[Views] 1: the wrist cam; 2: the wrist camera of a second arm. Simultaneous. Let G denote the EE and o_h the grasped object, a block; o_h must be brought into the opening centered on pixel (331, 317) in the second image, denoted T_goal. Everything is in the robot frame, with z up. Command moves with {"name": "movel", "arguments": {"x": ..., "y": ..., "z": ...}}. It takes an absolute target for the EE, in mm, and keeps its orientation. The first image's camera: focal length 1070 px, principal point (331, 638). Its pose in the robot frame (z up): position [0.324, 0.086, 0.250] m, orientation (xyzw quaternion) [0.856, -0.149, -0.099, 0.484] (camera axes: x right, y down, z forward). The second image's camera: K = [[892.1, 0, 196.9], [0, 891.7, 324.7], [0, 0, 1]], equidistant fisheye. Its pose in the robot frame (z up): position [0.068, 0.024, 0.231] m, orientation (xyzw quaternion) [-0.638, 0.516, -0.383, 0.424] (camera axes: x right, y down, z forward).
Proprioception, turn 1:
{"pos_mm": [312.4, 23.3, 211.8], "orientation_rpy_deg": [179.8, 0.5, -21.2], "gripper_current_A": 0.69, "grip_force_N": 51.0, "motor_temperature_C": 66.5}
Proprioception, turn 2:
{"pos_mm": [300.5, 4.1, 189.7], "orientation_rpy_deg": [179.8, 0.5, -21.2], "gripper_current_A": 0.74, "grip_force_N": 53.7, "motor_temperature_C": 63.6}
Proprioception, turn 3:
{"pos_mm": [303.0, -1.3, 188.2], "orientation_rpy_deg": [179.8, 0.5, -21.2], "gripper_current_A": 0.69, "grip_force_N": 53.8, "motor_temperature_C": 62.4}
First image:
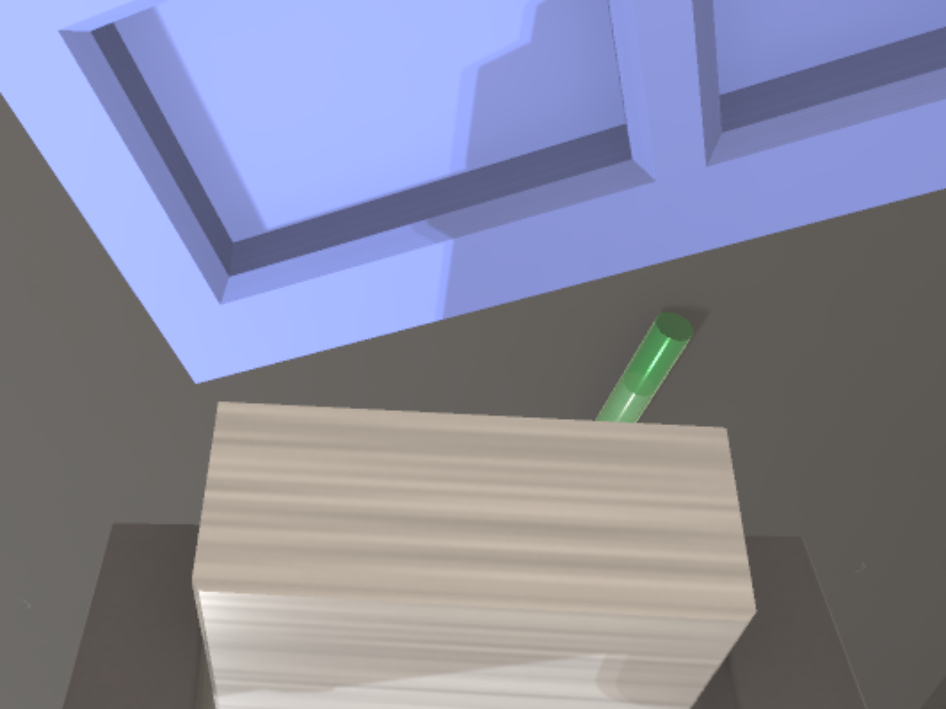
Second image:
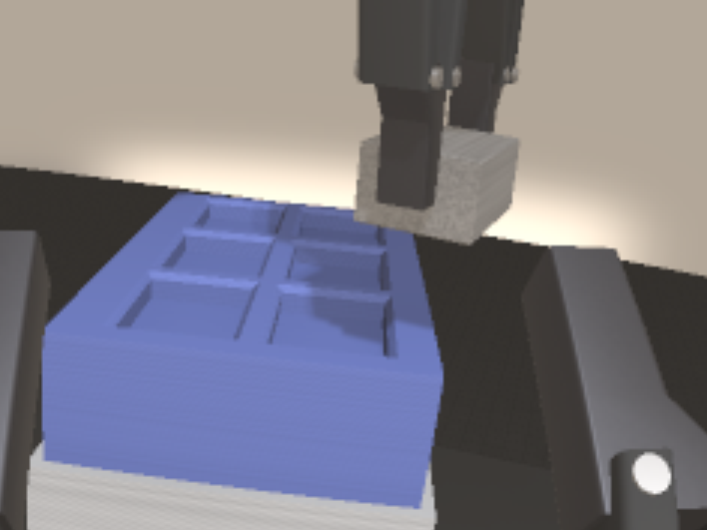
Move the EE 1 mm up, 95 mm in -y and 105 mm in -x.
{"name": "movel", "arguments": {"x": 198.0, "y": -96.3, "z": 189.2}}
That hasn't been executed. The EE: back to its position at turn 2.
{"name": "movel", "arguments": {"x": 300.5, "y": 4.1, "z": 189.7}}
